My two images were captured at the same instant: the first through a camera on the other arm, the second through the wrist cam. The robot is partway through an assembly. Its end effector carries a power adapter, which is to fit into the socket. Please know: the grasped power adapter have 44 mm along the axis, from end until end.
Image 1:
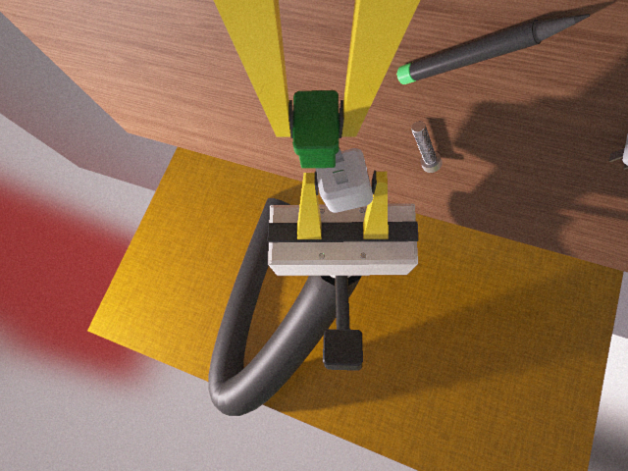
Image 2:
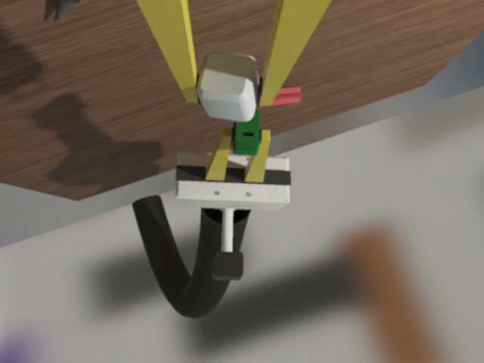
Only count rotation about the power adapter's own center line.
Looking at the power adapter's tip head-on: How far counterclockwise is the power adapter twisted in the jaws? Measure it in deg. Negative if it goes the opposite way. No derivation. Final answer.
9.7
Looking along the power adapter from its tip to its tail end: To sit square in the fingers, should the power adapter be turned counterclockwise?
No
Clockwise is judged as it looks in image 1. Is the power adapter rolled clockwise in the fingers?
No
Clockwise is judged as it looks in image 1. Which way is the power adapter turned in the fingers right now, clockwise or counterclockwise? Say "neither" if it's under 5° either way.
Counterclockwise
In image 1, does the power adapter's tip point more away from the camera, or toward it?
Toward
